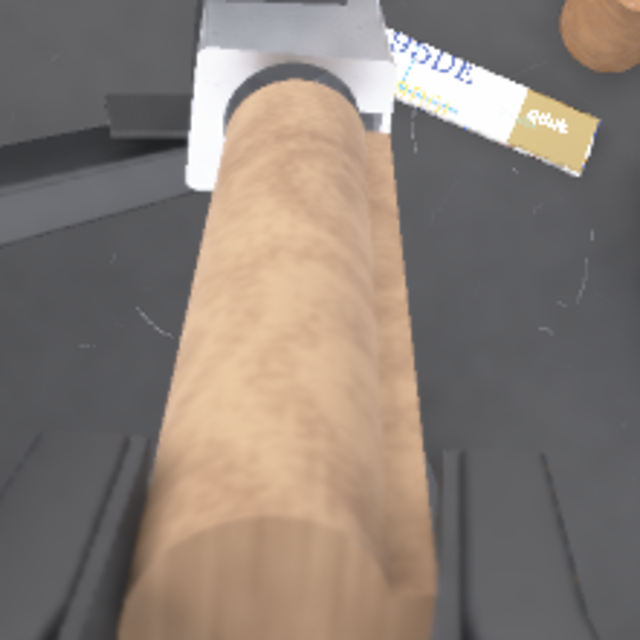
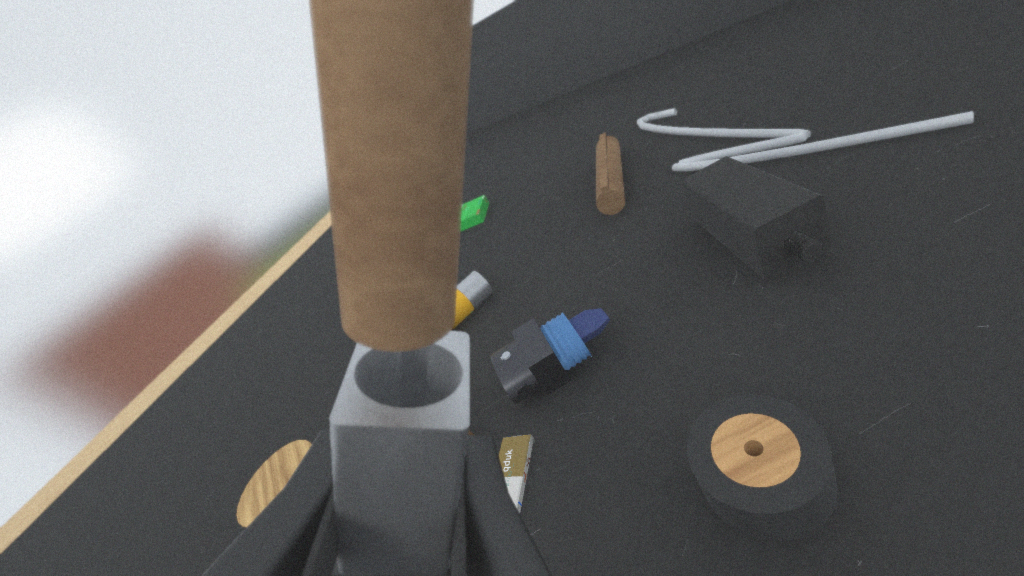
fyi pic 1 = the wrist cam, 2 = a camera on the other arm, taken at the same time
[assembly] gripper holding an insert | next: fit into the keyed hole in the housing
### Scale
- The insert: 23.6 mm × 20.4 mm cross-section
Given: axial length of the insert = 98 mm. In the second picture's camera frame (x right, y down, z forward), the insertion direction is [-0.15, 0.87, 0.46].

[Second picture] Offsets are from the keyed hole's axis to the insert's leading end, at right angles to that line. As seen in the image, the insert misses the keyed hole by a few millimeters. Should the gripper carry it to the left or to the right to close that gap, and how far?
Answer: To the right, 2.3 mm

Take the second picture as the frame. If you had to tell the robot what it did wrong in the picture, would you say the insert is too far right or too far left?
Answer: I'd say it's too far left.

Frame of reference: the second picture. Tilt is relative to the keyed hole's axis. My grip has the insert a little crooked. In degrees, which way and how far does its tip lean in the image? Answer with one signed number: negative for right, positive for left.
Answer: -2°

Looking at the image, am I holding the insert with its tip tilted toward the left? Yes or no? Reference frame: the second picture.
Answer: No

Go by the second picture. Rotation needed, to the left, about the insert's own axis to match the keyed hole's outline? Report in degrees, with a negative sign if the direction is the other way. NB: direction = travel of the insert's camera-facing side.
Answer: 2

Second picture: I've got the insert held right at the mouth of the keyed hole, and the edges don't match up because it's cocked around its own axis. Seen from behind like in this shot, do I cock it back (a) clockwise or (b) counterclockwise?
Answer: a

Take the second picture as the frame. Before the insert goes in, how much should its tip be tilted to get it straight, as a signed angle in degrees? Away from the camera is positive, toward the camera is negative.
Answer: -3°
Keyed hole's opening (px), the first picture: (292, 125)
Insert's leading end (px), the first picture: (296, 145)
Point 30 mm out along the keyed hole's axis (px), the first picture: (297, 214)
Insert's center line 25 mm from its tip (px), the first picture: (290, 218)
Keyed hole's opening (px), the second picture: (410, 370)
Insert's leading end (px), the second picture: (399, 316)
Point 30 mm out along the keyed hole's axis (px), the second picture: (417, 230)
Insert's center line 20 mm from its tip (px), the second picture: (398, 215)
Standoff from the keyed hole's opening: 12.6 mm
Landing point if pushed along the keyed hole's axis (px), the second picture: (397, 369)
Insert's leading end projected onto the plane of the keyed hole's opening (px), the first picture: (294, 111)

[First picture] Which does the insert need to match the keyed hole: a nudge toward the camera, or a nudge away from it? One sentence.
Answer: It needs a nudge away from the camera.

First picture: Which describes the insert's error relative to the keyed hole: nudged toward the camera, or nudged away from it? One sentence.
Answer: It's nudged toward the camera.
